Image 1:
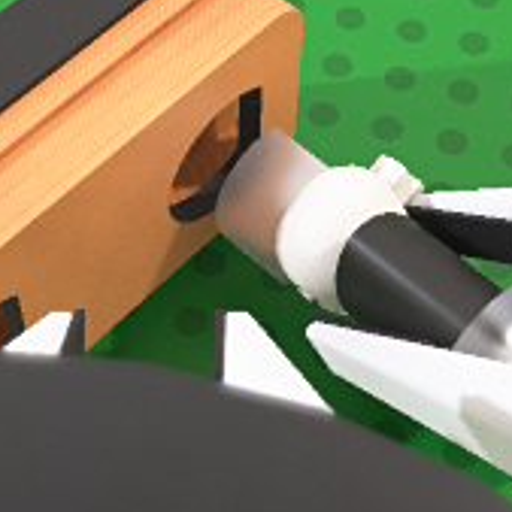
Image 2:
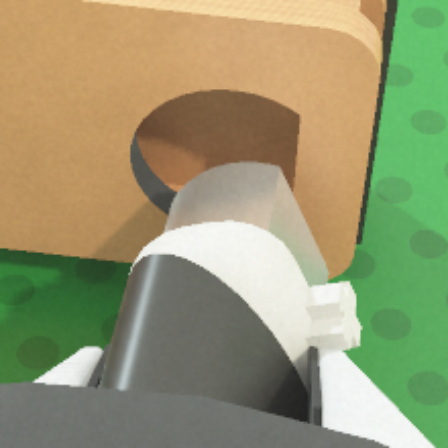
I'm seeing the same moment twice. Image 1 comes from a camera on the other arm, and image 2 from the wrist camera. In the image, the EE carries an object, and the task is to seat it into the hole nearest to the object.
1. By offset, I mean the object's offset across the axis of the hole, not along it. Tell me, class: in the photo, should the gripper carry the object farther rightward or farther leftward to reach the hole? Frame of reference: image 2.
It should carry it farther leftward.
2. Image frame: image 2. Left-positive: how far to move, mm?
4.8 mm
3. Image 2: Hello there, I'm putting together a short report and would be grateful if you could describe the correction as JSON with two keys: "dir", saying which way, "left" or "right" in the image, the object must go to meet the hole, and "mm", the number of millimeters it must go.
{"dir": "left", "mm": 4.8}
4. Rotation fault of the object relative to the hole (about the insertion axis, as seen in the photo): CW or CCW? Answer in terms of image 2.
CCW
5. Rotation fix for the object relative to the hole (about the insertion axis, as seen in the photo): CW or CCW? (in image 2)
CW
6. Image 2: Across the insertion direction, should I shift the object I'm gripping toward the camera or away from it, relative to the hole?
I should shift it toward the camera.
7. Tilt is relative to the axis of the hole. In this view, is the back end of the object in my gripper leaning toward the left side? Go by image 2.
Yes
